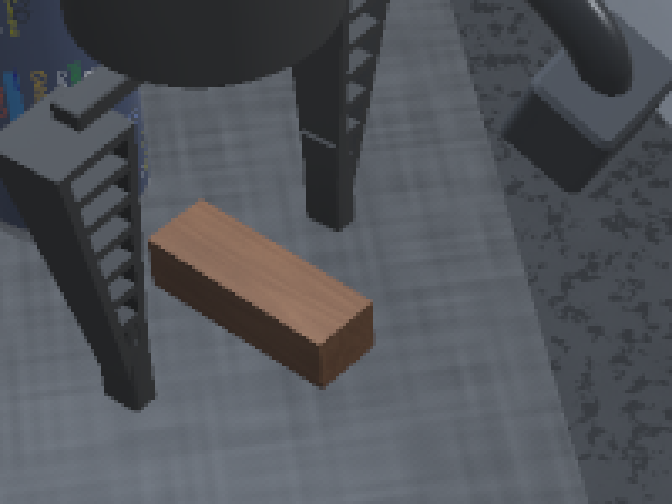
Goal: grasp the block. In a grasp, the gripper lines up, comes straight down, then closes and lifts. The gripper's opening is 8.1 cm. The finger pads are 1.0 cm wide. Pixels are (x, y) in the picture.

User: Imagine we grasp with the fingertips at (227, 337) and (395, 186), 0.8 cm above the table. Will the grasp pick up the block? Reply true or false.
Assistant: true
